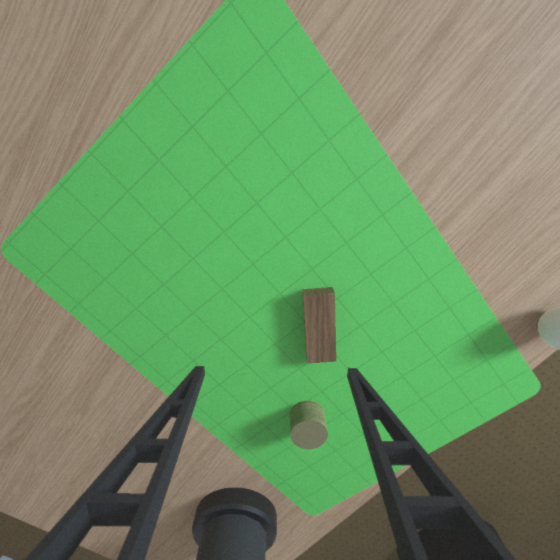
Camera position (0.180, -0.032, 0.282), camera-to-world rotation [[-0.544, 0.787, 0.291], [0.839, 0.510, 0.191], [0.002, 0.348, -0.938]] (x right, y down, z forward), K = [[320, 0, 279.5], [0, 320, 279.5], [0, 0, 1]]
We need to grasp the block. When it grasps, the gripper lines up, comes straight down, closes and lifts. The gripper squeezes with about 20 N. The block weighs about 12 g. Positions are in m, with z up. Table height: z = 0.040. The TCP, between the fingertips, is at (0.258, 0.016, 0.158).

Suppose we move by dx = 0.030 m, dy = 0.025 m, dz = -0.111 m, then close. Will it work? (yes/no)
no

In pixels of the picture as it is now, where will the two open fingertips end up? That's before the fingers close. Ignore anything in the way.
(243, 327) and (322, 328)

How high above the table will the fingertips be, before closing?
0.007 m

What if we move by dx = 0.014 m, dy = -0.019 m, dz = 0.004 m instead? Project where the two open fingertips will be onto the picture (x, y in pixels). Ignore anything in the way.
(150, 378) and (296, 380)

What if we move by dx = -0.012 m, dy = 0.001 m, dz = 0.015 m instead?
(213, 374) and (375, 376)
